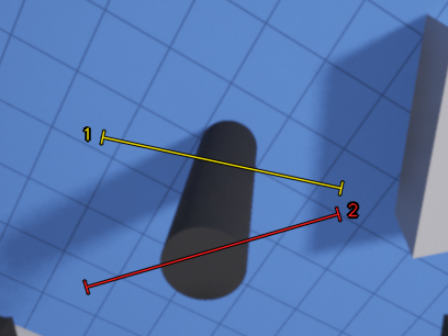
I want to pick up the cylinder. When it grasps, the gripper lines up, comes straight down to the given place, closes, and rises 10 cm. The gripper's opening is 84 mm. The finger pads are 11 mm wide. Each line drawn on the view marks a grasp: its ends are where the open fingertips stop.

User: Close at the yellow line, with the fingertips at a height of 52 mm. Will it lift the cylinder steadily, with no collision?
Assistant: No.
